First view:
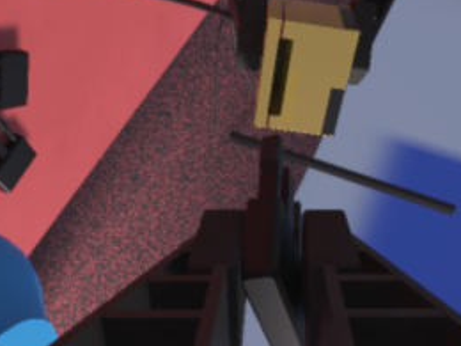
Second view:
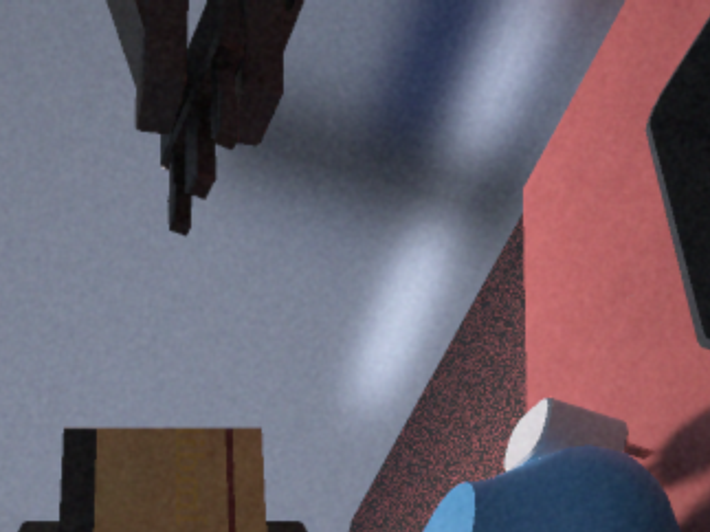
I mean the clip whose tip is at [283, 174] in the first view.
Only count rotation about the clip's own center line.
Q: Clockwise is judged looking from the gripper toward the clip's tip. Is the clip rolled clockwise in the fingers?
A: No

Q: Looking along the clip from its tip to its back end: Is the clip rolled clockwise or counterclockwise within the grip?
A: Clockwise

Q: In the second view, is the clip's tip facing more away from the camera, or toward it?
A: Toward
